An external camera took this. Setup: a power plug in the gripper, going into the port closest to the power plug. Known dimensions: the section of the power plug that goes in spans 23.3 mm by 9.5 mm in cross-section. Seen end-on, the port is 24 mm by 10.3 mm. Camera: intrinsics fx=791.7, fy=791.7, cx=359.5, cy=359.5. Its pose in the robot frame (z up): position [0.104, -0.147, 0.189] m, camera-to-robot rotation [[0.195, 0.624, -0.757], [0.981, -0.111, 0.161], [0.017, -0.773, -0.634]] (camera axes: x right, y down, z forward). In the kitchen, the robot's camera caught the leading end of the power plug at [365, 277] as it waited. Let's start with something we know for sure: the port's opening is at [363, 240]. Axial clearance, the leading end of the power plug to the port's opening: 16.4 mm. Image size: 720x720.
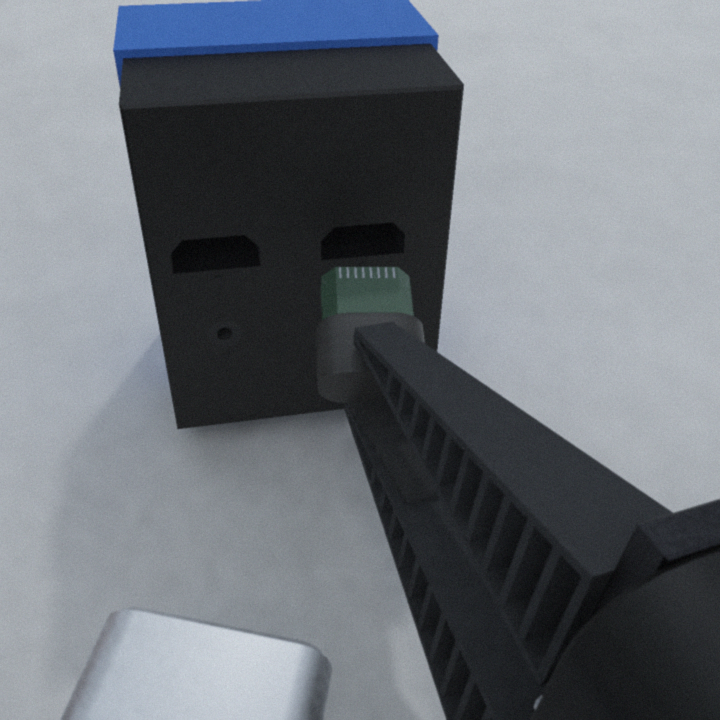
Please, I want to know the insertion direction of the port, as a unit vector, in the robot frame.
[-1.00, 0.00, 0.00]

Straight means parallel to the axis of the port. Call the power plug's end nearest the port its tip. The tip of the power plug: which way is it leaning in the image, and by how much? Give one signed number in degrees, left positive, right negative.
-13°

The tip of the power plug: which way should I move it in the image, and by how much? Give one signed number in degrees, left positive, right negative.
13°

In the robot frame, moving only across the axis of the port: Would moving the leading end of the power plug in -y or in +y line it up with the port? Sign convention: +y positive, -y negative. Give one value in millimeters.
2.8

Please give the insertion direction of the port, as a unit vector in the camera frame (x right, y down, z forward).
[-0.19, -0.62, 0.76]

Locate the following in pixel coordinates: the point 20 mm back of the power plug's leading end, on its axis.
[369, 340]

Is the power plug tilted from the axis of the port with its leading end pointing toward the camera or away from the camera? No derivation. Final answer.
toward

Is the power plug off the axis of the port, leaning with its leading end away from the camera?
no

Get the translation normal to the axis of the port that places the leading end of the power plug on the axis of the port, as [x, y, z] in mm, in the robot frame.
[0.0, 2.8, 1.3]

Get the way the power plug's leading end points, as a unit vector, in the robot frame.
[-0.94, 0.12, 0.31]

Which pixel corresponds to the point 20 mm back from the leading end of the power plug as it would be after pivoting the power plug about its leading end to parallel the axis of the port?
[381, 321]

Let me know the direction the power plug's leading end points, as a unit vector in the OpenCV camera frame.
[-0.06, -0.84, 0.54]

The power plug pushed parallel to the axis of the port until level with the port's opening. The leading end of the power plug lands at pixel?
[353, 245]

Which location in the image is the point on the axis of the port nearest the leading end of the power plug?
[375, 272]
